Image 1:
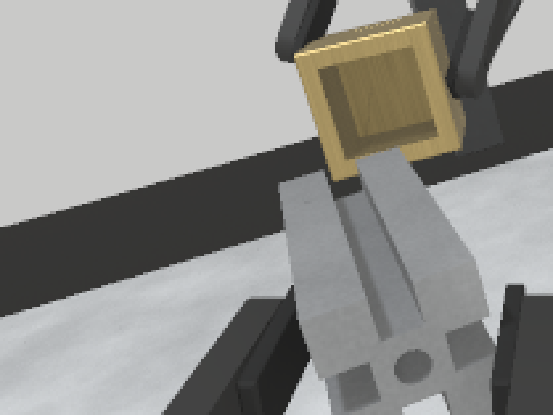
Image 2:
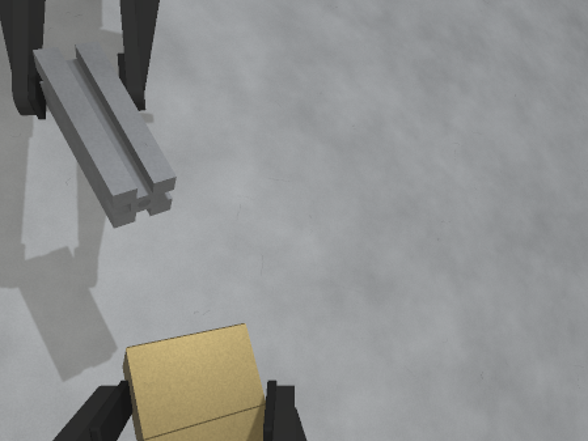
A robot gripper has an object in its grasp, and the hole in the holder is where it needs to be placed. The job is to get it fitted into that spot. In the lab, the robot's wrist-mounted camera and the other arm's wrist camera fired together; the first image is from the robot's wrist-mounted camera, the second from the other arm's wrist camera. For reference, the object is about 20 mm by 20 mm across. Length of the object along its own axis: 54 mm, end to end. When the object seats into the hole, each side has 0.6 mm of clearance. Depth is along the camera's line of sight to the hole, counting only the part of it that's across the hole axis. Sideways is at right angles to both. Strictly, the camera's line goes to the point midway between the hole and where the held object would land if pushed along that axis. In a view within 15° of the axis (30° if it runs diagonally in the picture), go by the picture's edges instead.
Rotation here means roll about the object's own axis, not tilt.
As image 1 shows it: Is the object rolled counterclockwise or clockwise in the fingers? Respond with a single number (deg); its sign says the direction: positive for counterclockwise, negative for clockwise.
12

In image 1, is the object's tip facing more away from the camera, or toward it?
away

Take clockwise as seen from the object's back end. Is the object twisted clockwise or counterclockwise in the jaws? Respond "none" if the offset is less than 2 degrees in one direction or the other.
counterclockwise
